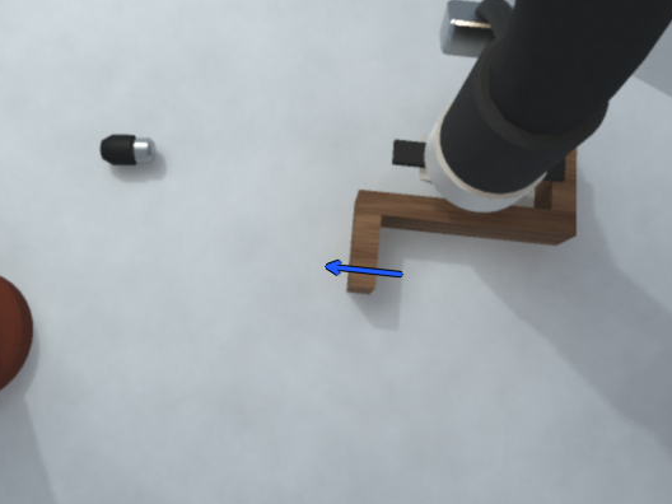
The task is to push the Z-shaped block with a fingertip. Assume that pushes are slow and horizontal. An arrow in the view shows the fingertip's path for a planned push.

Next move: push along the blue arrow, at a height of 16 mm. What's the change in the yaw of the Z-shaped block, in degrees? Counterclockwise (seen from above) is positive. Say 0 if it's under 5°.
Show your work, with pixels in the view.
The push goes from (400, 274) to (328, 266).
In the view, it goes mostly left.
The center of mass is at (460, 218).
The push's line passes below the center of mass.
Pushing left, below the center of mass, turns it clockwise.
Answer: -11
